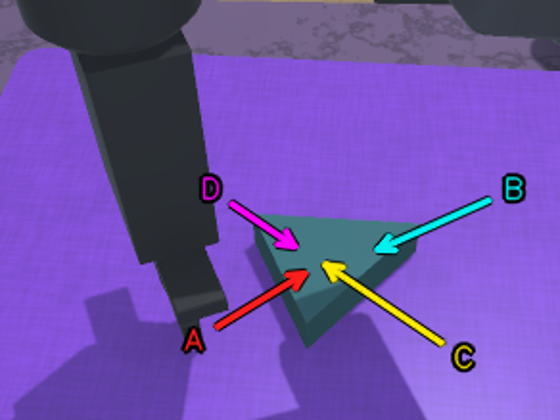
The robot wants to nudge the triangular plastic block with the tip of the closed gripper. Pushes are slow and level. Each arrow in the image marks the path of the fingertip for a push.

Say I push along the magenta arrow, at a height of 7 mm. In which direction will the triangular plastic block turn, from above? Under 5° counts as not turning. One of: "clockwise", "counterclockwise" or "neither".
counterclockwise
